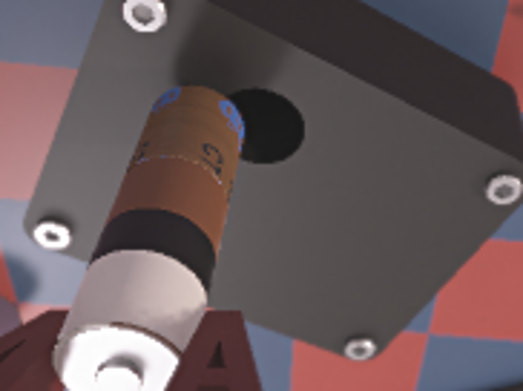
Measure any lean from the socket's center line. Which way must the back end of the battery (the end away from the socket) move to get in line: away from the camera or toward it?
Away from the camera
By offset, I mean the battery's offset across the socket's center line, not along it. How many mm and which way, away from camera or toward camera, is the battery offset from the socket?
1 mm toward the camera.
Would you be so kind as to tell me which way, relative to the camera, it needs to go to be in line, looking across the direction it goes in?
Away from the camera
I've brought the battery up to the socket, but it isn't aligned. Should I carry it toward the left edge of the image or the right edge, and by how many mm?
The right edge, 9 mm
